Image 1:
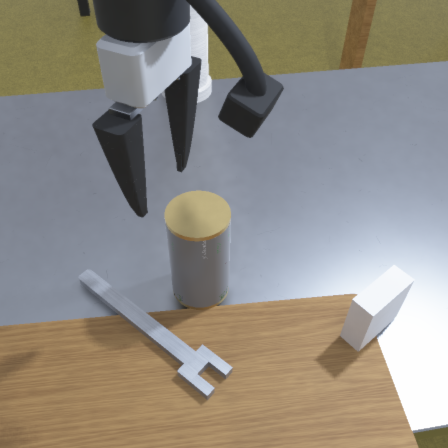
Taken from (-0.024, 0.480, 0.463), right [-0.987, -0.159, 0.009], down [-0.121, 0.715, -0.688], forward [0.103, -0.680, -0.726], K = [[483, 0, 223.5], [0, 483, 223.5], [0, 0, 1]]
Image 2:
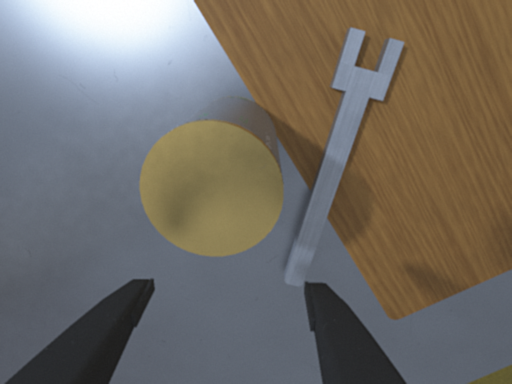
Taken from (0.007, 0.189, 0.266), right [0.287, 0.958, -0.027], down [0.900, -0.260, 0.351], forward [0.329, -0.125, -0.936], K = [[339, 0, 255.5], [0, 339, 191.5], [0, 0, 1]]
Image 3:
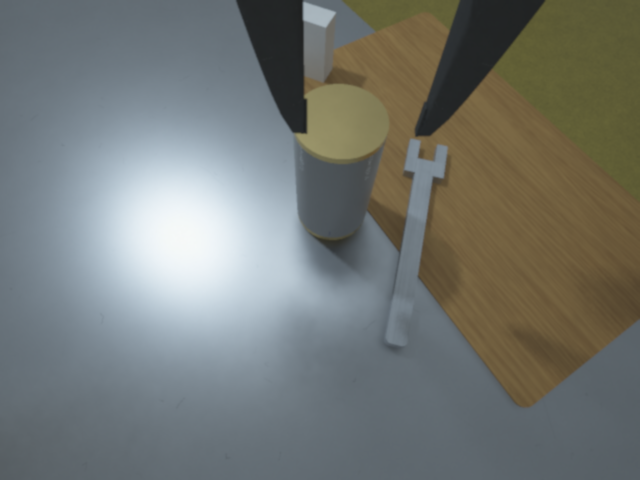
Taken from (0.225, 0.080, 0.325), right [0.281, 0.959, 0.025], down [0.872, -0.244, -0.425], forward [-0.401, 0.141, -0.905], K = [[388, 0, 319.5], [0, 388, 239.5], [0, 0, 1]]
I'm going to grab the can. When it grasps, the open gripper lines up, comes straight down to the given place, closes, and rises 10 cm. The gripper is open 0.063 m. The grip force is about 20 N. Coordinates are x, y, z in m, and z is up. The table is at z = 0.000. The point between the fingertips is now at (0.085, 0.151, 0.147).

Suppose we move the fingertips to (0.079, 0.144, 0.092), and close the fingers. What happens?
It slips out as the fingers close.

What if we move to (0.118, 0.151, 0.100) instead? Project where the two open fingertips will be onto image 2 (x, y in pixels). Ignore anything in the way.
(201, 280) and (309, 282)

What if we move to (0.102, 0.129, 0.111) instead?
(149, 278) and (264, 280)

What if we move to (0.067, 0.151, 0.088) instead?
(174, 194) and (285, 195)

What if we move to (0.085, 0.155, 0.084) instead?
(194, 218) and (300, 219)
